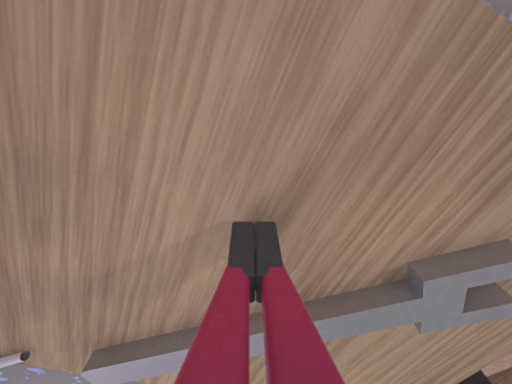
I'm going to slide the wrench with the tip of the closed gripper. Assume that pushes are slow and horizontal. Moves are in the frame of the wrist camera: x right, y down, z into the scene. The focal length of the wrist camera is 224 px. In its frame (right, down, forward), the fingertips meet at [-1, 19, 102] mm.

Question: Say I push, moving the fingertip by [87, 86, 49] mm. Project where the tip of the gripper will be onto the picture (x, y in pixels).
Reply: [383, 347]

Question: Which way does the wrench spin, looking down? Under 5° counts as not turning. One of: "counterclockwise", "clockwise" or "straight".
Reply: clockwise

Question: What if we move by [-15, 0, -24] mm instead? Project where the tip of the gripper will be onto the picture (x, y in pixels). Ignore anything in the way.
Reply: [211, 247]

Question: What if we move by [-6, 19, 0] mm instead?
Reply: [240, 276]

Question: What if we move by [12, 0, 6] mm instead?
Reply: [279, 231]

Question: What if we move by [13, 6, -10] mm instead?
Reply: [285, 254]
